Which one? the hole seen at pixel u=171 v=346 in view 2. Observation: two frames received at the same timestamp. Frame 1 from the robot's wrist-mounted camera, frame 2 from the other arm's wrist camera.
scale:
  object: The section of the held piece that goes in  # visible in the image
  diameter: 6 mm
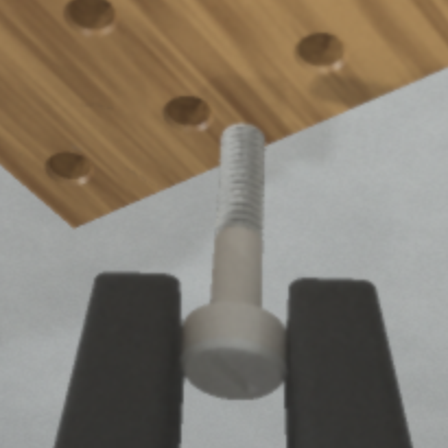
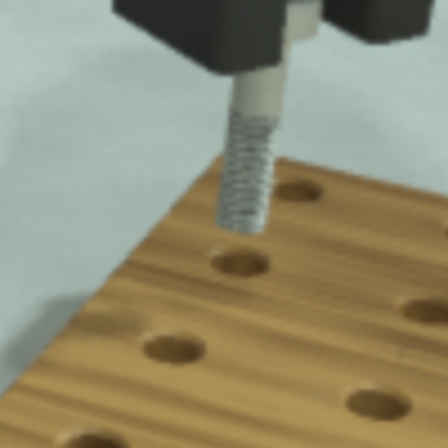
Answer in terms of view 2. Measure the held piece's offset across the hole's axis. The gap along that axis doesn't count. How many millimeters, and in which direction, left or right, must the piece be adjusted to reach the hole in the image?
6.2 mm, left
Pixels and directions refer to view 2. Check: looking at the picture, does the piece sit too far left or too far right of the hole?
Too far right
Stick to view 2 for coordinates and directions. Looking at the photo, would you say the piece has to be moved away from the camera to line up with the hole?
No
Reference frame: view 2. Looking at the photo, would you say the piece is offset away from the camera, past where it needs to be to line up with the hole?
Yes
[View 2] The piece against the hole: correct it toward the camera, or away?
toward the camera
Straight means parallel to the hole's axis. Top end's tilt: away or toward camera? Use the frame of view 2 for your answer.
away
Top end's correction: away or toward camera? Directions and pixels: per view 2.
toward
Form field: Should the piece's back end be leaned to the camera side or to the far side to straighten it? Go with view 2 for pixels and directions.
The back end should be leaned 2.0° to the camera side.
